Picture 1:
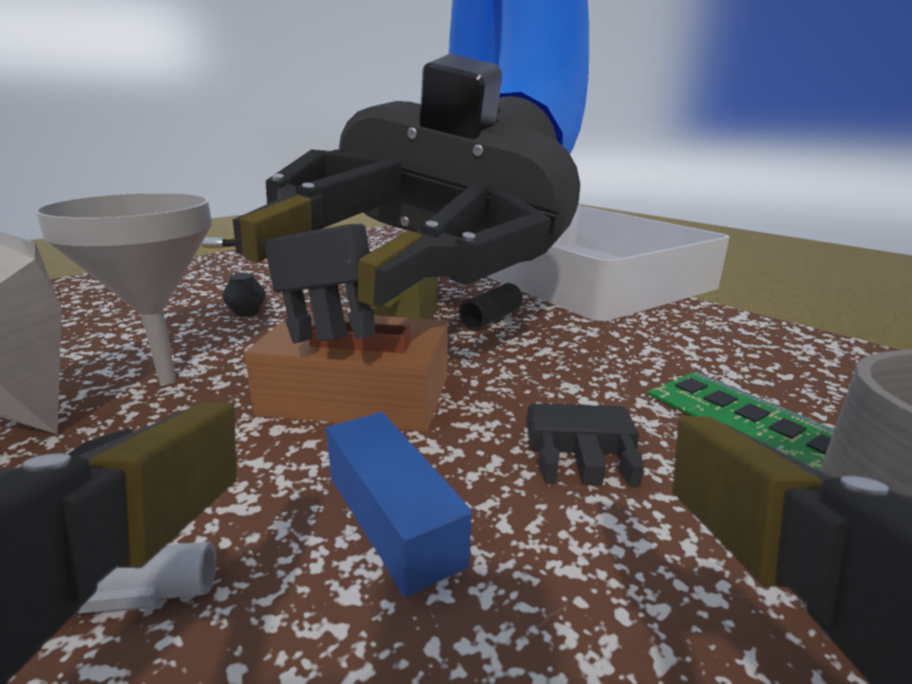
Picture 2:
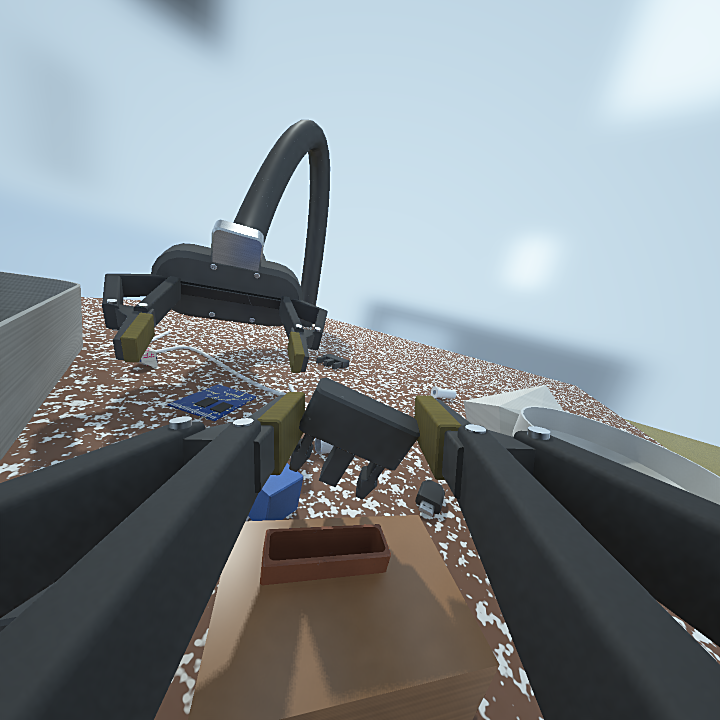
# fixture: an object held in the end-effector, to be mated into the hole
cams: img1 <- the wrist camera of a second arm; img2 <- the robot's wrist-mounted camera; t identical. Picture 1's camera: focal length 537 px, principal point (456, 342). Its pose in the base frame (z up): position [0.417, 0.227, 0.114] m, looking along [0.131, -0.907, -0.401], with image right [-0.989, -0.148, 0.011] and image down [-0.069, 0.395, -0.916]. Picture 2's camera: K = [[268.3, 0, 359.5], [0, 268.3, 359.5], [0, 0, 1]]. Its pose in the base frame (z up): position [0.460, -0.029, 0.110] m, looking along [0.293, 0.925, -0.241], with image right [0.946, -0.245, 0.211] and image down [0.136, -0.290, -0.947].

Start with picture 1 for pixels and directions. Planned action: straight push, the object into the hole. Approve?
Not yet. Swing the object's top 6 deg to the right and 15 deg nearer to the camera, pivoting on its leading end. Turn it 16 deg anticlockwise, as seen from its top. Move the object 0.010 m to the right and 0.021 m further from the camera. Then push it straight in.
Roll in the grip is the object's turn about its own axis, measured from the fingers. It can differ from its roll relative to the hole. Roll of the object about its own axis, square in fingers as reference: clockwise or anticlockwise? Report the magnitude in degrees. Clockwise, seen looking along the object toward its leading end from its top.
clockwise, 4 deg
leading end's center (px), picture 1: (332, 338)
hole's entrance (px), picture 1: (359, 327)
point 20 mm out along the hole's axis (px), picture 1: (356, 279)
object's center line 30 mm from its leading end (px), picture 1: (317, 254)
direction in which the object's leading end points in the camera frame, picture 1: [0.15, 0.97, 0.17]
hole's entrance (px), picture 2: (329, 541)
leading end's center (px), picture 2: (328, 476)
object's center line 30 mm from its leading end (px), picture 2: (361, 421)
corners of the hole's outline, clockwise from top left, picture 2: (270, 531), (378, 526), (387, 551), (268, 561)
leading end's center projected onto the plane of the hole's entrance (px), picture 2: (326, 487)
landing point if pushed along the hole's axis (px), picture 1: (334, 351)
